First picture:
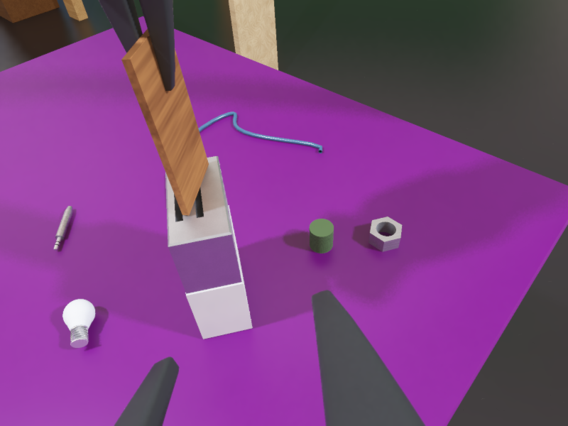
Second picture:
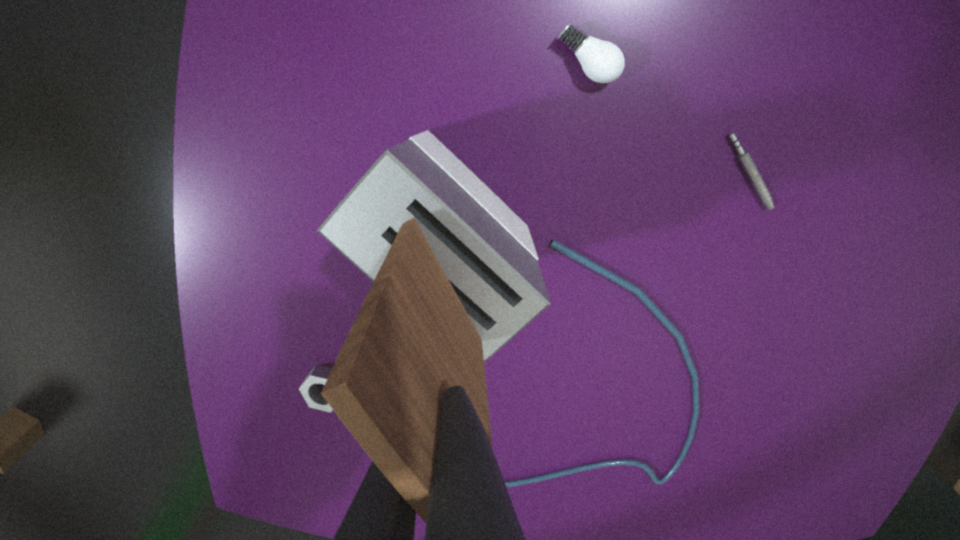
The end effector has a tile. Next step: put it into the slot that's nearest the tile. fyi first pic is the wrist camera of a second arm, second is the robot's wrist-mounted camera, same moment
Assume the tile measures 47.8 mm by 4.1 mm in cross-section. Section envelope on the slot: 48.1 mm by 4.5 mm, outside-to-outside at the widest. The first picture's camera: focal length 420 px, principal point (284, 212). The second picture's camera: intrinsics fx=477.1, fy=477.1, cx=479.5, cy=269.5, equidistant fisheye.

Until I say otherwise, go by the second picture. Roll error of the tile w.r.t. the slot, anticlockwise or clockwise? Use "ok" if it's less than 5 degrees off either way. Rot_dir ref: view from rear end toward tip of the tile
clockwise
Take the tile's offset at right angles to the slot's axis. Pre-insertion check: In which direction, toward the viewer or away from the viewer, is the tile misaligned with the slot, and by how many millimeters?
Away from the viewer, 0.7 mm
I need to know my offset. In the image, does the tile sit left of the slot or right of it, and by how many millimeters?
Right of it, 1.4 mm
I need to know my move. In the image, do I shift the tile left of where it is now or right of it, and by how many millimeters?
Left of it, 1.4 mm
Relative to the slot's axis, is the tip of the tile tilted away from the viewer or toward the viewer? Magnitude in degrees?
away, 2 degrees
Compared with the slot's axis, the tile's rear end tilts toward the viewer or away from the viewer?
toward
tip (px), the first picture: (196, 188)
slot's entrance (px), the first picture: (197, 190)
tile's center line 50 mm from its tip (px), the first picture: (173, 120)
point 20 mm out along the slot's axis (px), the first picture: (190, 165)
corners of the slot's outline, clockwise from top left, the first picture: (191, 167), (197, 166), (203, 216), (196, 218)
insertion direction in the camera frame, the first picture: [0.05, 0.69, 0.72]
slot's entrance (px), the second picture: (440, 280)
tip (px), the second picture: (443, 283)
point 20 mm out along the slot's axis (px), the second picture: (433, 304)
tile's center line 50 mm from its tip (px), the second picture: (437, 358)
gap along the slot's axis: 0.5 mm
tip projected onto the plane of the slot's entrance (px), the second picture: (443, 283)
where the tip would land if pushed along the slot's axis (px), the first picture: (196, 188)
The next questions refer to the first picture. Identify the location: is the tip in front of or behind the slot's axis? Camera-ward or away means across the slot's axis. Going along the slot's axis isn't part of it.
behind
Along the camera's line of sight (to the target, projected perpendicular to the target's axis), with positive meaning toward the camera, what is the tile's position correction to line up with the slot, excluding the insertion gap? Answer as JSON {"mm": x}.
{"mm": 1.6}
